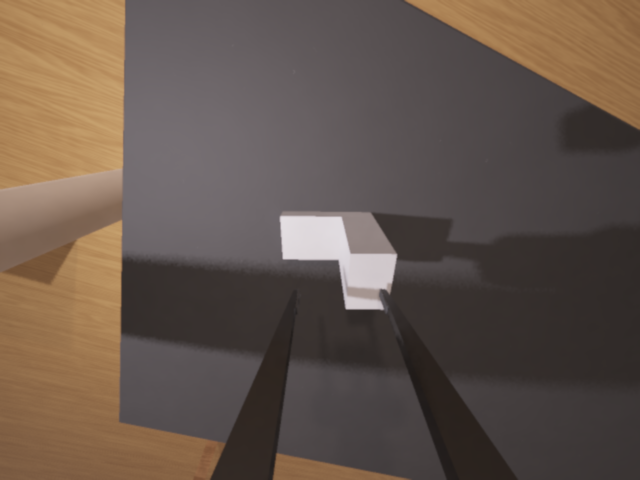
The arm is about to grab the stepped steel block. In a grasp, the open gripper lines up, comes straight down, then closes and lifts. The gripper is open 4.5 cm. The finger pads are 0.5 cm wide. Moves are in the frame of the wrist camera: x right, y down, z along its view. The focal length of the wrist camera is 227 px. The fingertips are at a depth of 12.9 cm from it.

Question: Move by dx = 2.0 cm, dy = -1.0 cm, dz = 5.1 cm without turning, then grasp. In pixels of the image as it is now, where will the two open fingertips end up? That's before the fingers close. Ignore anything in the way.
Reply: (330, 264) and (387, 264)

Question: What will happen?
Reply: It's held firmly, and lifts cleanly.
